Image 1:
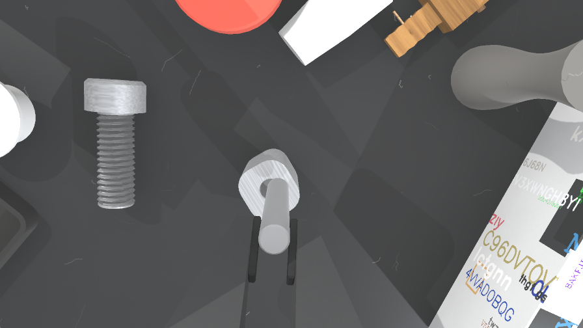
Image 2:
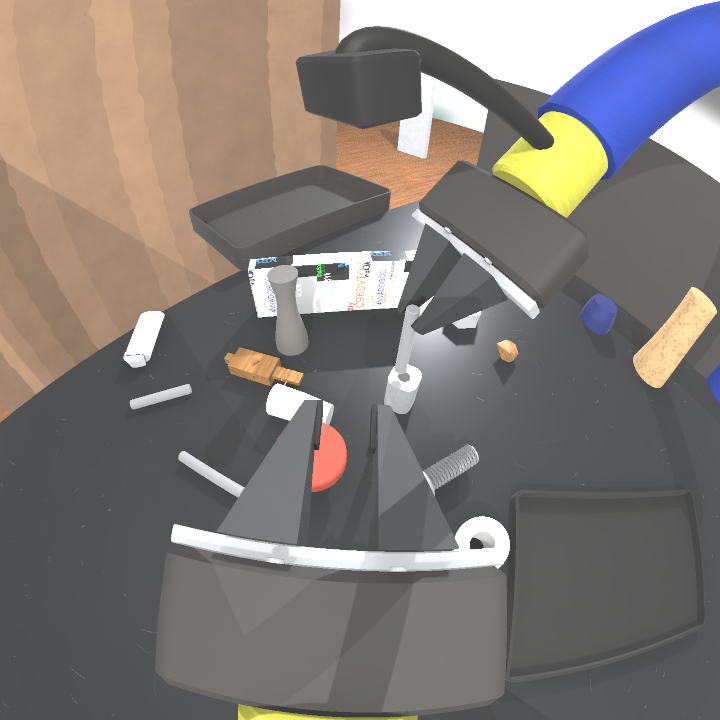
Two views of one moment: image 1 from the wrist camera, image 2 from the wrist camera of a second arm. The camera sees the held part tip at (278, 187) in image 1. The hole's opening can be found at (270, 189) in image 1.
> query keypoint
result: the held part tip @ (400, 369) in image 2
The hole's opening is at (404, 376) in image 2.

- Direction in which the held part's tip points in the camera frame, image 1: [-0.01, -0.18, 0.98]
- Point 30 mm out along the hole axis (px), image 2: (410, 348)
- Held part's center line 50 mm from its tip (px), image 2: (411, 317)
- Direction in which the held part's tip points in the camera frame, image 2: [-0.04, 0.64, 0.77]
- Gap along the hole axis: 5.9 mm
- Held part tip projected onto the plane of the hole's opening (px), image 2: (399, 374)
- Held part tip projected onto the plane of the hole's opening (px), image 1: (278, 184)
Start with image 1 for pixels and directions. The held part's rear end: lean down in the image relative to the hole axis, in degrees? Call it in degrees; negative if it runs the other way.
0
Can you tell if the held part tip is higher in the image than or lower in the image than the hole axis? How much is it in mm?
Higher, 2.0 mm
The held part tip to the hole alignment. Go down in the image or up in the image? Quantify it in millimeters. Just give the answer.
Down, 2.0 mm
